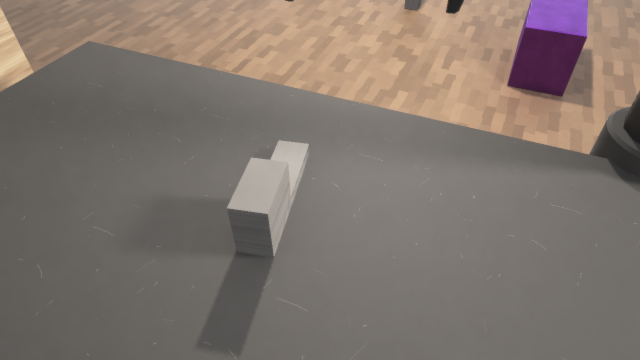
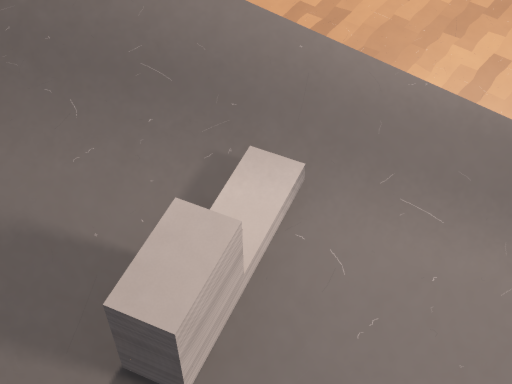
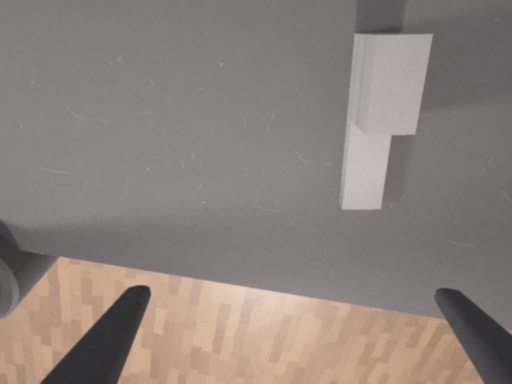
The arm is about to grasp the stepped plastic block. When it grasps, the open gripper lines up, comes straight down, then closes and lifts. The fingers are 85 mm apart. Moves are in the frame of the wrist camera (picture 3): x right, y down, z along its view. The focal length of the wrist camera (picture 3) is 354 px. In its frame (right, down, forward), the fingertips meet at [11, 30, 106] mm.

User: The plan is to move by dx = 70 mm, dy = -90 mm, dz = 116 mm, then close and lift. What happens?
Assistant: It's held firmly, and lifts cleanly.

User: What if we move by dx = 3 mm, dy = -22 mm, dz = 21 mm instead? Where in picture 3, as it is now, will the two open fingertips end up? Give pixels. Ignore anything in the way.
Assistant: [176, 215] and [414, 217]

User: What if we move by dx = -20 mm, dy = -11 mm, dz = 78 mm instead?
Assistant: [157, 227] and [320, 228]
